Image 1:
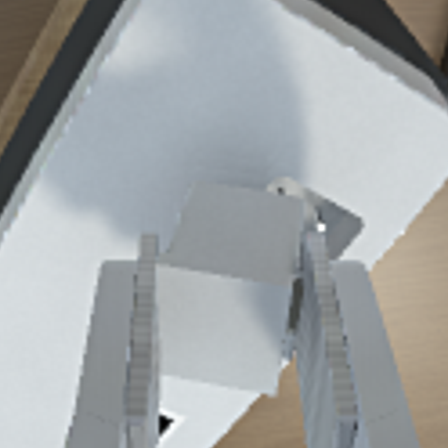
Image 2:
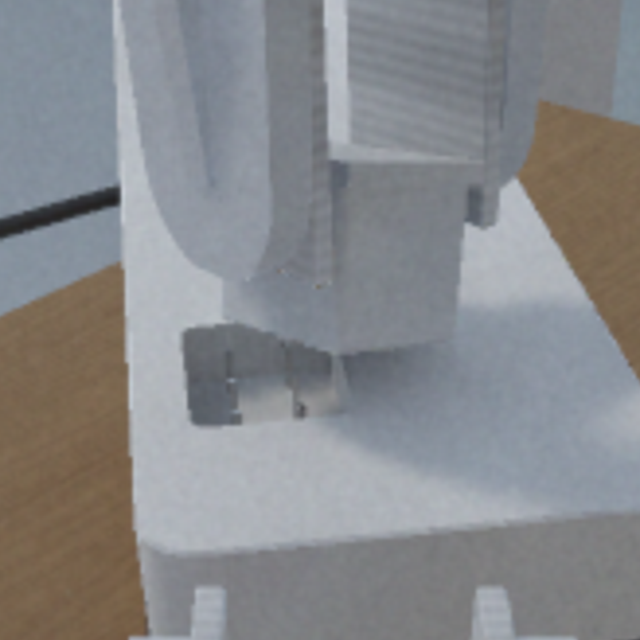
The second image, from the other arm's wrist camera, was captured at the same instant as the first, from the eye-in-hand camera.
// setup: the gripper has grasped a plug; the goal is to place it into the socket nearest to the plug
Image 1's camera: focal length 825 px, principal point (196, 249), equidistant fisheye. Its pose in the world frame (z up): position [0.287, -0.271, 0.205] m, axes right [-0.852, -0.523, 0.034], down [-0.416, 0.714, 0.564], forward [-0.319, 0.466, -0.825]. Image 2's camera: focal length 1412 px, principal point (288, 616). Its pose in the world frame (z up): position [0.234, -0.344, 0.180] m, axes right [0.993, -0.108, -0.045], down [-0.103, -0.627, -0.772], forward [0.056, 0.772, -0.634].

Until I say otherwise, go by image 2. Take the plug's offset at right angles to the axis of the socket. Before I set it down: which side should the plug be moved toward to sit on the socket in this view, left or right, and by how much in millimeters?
Left, 6.9 millimeters
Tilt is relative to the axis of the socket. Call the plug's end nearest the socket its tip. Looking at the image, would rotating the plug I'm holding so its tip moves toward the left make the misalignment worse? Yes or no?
Yes
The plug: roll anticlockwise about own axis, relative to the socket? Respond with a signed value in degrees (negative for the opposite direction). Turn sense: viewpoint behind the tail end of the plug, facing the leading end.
+30
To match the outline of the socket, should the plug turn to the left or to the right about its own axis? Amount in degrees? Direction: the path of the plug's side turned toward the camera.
Left, 30°
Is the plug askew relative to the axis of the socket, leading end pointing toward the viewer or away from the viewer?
Toward
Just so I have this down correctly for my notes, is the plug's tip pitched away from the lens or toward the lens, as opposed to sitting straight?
Toward
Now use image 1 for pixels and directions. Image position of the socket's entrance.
(283, 250)
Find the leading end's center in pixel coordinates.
(244, 241)
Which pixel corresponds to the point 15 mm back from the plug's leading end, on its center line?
(221, 329)
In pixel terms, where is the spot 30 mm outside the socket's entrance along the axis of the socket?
(316, 407)
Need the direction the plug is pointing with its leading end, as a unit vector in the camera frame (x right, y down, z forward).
[0.22, -0.69, 0.69]
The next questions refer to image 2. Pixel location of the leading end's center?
(335, 329)
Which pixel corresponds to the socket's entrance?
(263, 368)
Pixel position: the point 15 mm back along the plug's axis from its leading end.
(344, 161)
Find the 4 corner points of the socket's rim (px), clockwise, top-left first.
(179, 328), (328, 314), (356, 413), (190, 429)
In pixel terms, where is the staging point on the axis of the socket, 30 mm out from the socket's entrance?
(242, 42)
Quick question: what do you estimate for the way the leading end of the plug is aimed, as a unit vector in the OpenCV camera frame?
[-0.04, 0.93, 0.37]
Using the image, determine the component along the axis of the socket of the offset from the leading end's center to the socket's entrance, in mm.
3.5 mm
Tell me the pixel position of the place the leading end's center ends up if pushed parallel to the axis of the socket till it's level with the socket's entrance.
(336, 362)
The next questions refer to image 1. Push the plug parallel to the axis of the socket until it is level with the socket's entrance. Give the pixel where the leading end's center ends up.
(242, 227)
